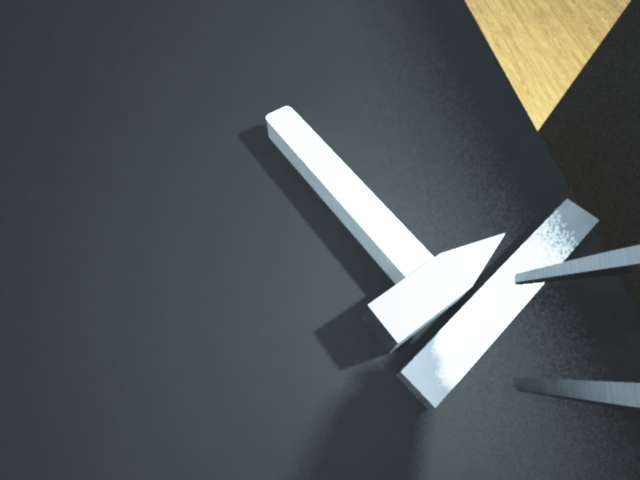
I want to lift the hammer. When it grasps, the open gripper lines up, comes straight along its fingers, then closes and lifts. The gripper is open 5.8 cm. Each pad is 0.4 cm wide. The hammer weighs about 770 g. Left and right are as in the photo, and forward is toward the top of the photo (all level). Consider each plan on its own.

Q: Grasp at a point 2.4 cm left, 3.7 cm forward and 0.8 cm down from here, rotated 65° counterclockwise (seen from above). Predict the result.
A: The fingers miss it, and close on air.

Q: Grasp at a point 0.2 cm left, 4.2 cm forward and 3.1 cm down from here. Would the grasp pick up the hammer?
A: No.

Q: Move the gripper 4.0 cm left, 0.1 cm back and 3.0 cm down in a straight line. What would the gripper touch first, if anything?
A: The hammer

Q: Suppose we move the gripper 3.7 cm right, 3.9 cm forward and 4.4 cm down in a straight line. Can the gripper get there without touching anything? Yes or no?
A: No
